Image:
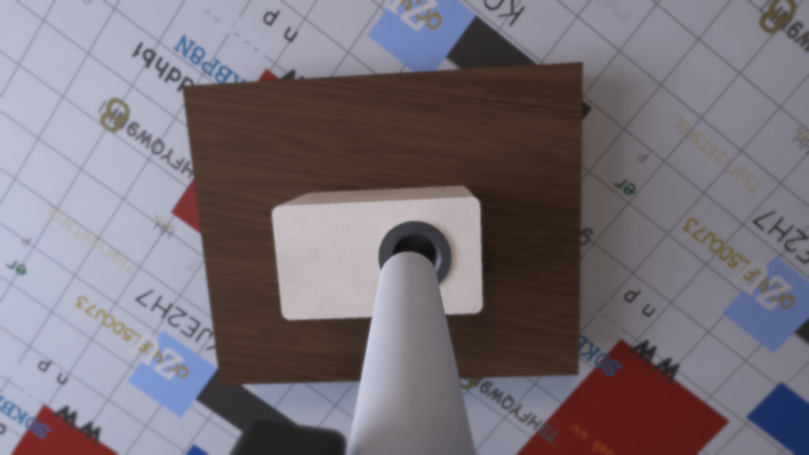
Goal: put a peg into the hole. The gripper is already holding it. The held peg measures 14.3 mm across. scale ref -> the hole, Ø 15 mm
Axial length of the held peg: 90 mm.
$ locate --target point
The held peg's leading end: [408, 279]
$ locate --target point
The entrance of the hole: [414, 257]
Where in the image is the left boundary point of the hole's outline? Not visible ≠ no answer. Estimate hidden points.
[391, 257]
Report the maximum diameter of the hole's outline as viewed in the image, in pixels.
45 px
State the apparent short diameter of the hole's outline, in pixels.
44 px
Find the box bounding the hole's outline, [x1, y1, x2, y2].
[392, 235, 437, 279]
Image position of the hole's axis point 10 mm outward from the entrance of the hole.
[414, 265]
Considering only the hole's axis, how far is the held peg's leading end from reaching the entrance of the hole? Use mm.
Can't tell exactly from nearly end-on: probably 26 to 43 mm. A look from the side would settle it.
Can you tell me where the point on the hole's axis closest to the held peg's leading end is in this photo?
[411, 293]
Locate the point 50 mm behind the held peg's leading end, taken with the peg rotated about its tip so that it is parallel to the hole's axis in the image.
[397, 373]
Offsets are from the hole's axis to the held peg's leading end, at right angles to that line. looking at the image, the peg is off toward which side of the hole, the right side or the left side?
the left side
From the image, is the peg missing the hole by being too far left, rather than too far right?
Yes
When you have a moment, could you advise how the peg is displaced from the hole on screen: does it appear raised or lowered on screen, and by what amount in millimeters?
Raised, 3.6 mm
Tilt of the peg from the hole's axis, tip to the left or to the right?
left
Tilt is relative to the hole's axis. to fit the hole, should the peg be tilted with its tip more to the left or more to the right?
right
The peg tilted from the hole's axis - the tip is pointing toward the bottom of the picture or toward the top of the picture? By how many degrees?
up, 1 degree
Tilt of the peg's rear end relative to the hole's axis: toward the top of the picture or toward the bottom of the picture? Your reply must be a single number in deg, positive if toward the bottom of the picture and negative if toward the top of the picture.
+1
